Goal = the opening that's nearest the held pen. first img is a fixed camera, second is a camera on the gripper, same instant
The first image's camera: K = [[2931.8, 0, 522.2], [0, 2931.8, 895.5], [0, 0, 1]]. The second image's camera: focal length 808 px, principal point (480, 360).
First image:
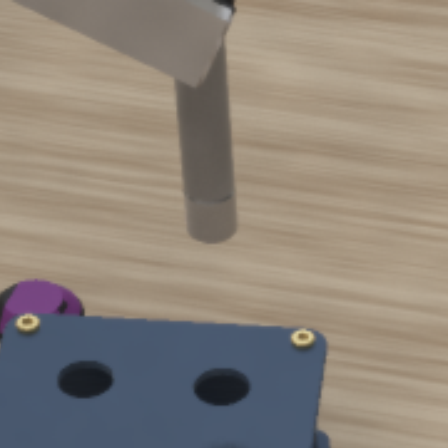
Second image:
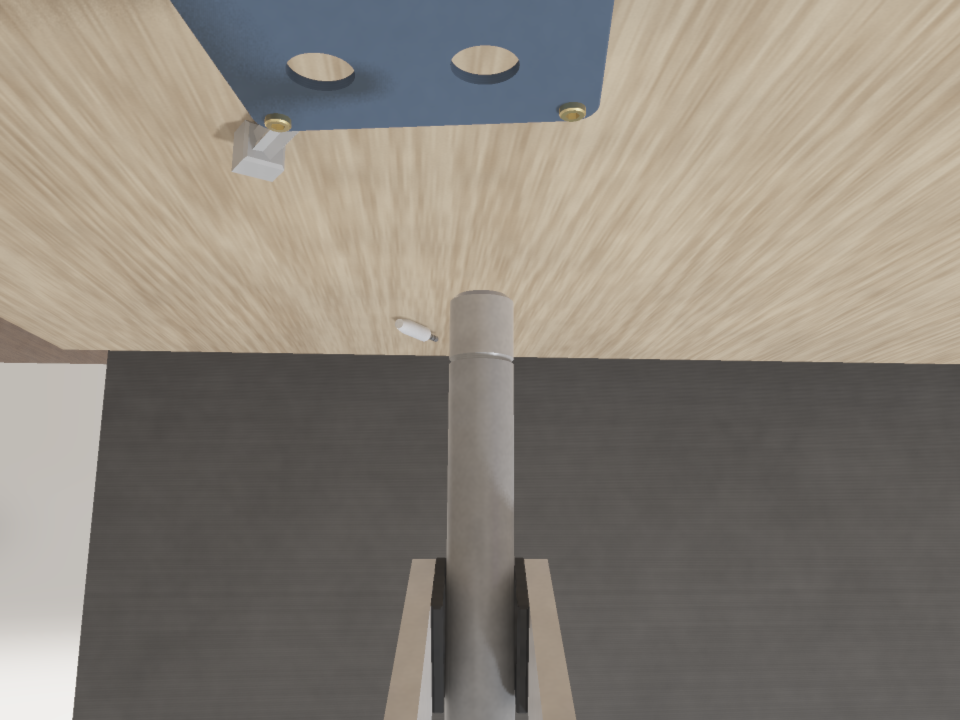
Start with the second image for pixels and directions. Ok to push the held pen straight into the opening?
Yes. It's lined up and straight, so guide it straight in.
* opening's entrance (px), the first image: (221, 386)
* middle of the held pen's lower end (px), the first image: (212, 230)
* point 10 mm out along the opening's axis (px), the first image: (219, 352)
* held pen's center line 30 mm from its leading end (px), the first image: (203, 113)
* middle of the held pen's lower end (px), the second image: (481, 297)
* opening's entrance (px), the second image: (485, 65)
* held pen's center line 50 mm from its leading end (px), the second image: (480, 597)
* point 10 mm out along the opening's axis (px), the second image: (485, 115)
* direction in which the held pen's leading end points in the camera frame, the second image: [0.01, -0.98, 0.21]
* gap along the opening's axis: 44.1 mm
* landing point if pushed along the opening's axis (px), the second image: (481, 67)
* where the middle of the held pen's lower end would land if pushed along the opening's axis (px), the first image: (223, 388)

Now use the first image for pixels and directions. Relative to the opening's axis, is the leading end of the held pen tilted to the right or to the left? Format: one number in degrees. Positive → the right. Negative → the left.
+0.3
